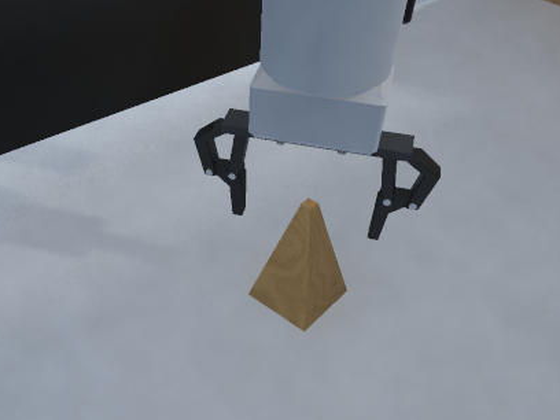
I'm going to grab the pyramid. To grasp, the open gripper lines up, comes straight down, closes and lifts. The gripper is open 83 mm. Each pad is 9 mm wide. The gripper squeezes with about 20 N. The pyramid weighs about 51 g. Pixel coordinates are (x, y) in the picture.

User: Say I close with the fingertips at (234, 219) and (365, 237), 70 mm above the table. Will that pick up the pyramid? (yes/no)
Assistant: no
